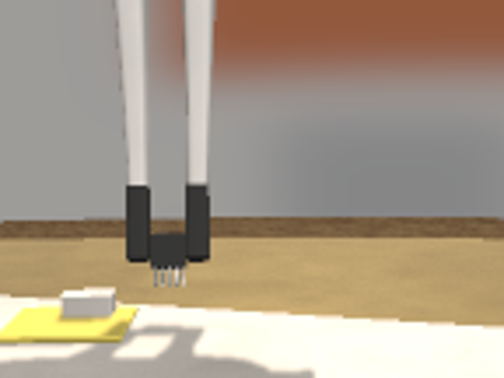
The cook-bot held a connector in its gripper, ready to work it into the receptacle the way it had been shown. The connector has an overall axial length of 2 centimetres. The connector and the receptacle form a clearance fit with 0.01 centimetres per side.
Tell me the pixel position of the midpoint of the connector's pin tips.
(169, 286)
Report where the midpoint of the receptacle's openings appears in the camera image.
(88, 293)
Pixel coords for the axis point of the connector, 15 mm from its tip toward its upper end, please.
(168, 247)
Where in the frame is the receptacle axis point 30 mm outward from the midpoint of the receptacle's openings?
(83, 216)
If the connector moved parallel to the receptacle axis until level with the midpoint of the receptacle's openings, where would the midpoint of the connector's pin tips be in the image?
(169, 291)
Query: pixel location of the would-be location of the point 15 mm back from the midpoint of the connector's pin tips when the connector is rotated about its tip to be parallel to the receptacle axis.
(167, 247)
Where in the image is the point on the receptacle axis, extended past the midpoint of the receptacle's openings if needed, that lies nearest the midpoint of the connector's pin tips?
(87, 287)
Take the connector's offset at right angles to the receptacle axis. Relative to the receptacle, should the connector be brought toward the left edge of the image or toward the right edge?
It should be brought toward the left edge.
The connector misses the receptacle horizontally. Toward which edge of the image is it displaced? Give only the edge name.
right
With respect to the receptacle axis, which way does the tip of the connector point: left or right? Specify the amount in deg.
left, 2°
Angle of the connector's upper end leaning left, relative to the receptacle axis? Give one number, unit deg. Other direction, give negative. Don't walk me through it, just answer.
-2
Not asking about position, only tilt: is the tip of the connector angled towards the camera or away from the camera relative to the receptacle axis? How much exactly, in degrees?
Can't tell exactly from this view: somewhere between 30° towards and 0°. A closer look or another angle would help.
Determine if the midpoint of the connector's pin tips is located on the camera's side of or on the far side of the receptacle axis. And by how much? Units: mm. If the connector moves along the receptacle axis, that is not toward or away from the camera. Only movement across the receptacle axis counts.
Hard to tell from this view: probably between 25.0 mm to the camera's side and 1.0 mm to the far side. A closer look or another angle would help.
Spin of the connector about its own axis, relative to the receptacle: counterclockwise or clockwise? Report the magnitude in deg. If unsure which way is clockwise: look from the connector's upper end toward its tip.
Unclear from this view: somewhere between 31° clockwise and 25° counterclockwise. A closer look or another angle would help.
